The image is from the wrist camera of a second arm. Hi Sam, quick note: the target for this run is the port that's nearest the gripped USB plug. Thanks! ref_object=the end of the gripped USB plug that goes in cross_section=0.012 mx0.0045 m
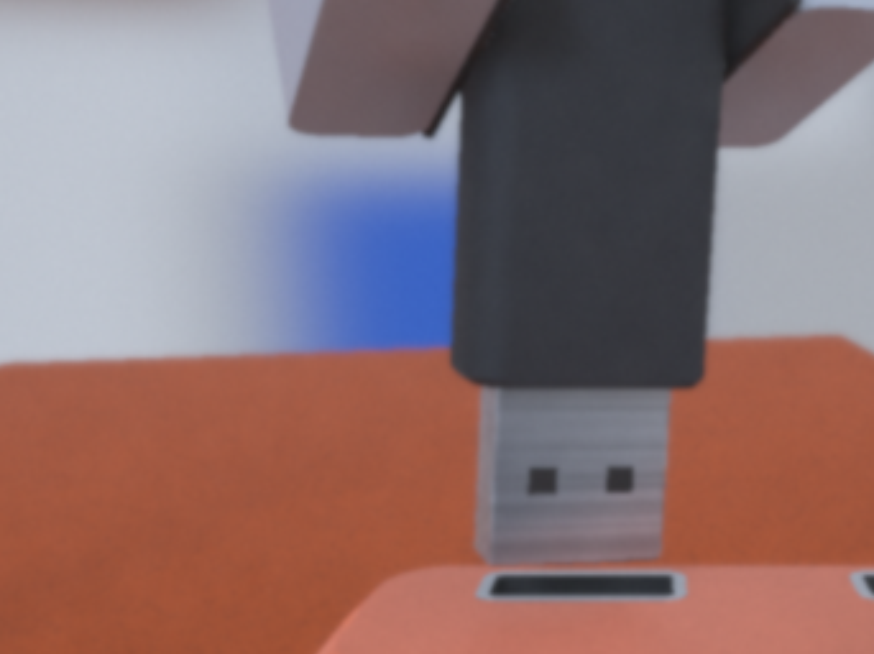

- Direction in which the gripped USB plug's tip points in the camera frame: [-0.06, 0.99, 0.11]
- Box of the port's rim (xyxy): [486, 575, 674, 597]
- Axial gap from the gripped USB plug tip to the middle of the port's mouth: 2.9 mm
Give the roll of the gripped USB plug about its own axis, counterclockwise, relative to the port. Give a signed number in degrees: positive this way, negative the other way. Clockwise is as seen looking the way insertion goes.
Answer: 21
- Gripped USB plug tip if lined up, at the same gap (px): x=582, y=545
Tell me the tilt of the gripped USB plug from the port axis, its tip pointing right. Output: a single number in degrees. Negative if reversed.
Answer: -3
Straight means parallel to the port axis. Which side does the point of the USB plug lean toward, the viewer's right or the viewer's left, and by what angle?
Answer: The viewer's left, 3°
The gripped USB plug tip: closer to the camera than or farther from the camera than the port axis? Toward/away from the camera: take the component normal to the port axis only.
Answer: Closer
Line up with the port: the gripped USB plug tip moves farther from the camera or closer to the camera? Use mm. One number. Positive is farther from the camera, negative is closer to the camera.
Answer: 2.5
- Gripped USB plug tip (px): x=567, y=555
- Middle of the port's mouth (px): x=582, y=585
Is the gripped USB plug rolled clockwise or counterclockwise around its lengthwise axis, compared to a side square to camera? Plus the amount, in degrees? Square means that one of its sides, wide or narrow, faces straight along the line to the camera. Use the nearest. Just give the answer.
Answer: 17 deg counterclockwise
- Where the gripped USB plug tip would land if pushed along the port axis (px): x=568, y=596
